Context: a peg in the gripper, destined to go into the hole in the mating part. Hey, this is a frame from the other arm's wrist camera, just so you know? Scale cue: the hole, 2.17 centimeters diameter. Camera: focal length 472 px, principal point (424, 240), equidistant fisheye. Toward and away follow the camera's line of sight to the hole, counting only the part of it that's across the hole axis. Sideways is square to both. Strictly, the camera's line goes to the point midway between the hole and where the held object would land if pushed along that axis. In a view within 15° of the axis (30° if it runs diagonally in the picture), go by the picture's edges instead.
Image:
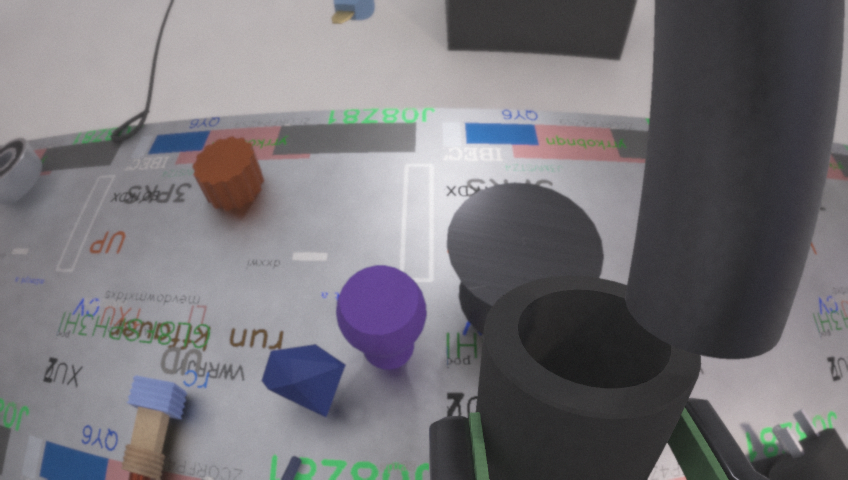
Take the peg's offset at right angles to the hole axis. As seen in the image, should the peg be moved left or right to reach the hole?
Left
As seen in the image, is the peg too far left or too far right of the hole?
Too far right
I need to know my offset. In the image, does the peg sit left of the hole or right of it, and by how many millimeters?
Right of it, 12.2 mm
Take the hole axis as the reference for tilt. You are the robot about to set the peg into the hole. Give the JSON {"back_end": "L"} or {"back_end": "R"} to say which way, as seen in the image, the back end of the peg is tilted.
{"back_end": "L"}
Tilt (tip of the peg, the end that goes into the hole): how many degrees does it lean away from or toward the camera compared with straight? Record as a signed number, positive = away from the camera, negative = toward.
-2°
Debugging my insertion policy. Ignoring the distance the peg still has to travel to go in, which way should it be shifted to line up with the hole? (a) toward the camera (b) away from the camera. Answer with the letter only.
b
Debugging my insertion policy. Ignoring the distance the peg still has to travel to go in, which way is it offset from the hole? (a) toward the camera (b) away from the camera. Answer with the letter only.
a
